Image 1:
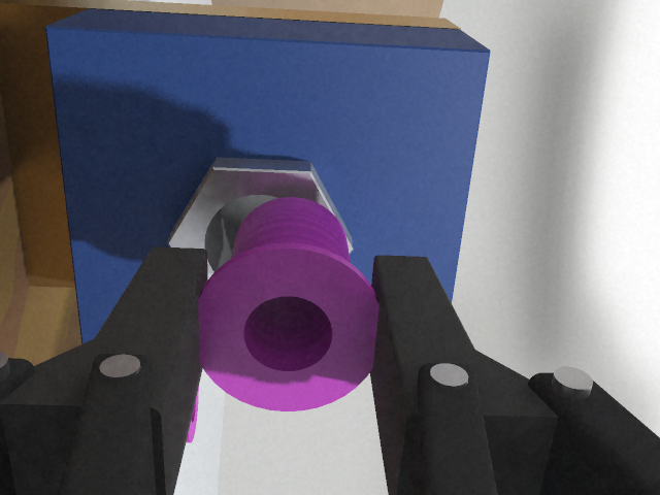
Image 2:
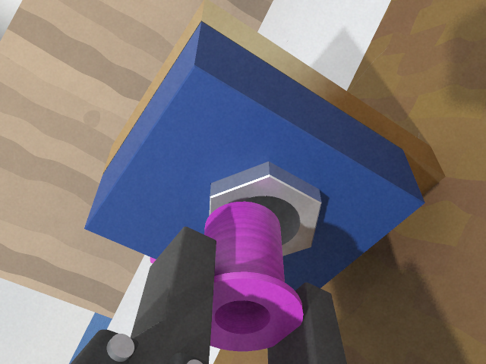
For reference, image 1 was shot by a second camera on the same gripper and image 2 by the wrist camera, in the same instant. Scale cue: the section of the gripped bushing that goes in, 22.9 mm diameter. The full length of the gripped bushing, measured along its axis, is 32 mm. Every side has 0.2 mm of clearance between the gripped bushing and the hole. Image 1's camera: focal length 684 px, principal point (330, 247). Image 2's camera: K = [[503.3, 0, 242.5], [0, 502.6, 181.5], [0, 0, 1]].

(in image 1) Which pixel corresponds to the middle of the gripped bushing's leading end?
(291, 249)
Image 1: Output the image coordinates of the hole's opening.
(260, 246)
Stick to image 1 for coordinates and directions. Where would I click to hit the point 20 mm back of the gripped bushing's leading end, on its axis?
(289, 298)
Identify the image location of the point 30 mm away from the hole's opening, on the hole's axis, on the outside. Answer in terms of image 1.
(250, 322)
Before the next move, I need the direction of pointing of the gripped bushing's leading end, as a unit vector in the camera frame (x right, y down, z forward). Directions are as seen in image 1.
[-0.03, -0.43, 0.90]
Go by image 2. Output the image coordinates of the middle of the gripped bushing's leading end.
(242, 229)
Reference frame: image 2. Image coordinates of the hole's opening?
(262, 223)
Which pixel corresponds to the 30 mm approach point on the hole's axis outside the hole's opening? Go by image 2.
(266, 302)
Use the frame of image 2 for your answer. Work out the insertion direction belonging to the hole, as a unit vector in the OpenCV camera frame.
[0.00, -0.64, 0.77]
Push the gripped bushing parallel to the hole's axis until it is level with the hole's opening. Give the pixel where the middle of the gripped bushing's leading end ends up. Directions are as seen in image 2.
(242, 218)
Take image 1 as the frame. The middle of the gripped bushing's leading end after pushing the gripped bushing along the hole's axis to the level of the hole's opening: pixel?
(291, 240)
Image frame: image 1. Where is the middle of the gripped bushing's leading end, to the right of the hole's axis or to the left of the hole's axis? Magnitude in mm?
6.3 mm right
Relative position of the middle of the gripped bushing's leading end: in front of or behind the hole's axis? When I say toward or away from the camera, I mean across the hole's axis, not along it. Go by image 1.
In front
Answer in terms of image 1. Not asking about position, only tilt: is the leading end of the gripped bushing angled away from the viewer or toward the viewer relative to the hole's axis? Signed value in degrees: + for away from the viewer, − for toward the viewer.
0
